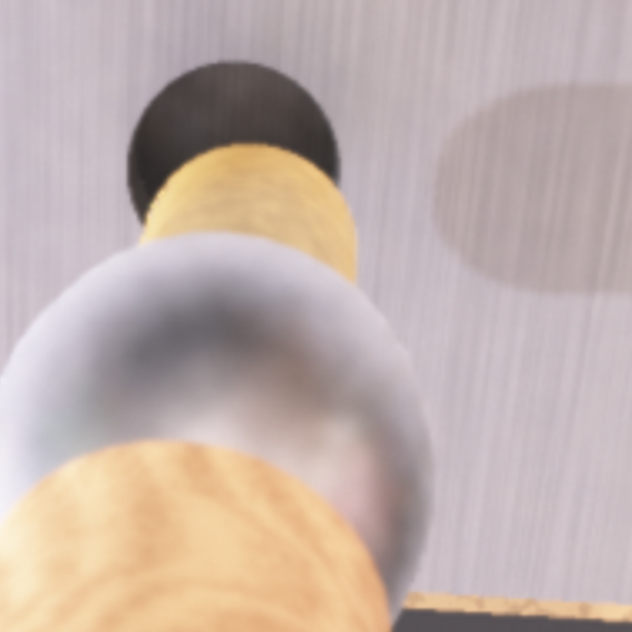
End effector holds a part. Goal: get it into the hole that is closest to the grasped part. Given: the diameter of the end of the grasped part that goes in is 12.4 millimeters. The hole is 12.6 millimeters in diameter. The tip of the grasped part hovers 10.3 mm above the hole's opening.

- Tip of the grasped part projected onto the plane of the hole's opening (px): (254, 190)
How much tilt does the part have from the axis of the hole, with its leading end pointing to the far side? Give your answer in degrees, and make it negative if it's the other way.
1.0
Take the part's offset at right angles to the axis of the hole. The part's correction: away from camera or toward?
Toward the camera.
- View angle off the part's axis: 19.4°
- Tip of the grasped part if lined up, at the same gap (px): (227, 232)
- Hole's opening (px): (233, 172)
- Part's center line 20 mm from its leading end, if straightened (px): (240, 396)
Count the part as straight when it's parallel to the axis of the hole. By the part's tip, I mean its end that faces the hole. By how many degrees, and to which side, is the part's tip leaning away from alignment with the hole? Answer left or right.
2.3 degrees, right
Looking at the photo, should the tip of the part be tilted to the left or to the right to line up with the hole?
To the left.
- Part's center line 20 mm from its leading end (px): (224, 388)
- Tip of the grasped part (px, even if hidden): (250, 251)
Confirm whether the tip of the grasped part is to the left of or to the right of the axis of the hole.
Right
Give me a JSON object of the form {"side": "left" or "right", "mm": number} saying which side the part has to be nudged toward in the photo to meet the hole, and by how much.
{"side": "left", "mm": 1}
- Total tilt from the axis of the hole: 2.5°
